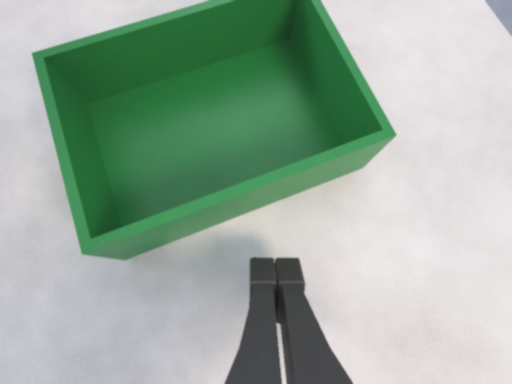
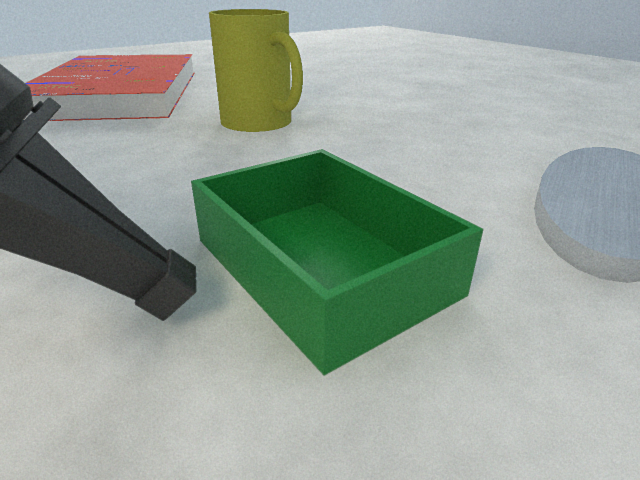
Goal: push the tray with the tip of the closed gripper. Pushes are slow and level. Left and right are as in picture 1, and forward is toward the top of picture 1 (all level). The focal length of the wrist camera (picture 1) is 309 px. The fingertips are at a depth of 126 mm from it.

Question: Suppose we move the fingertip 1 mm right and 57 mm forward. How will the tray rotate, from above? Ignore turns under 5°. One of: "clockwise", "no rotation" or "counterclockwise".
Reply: counterclockwise

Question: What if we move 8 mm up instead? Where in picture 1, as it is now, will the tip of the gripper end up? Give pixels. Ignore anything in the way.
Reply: (275, 277)

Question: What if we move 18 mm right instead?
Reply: (318, 277)

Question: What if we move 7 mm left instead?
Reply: (257, 277)

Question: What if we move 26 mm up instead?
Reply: (279, 277)
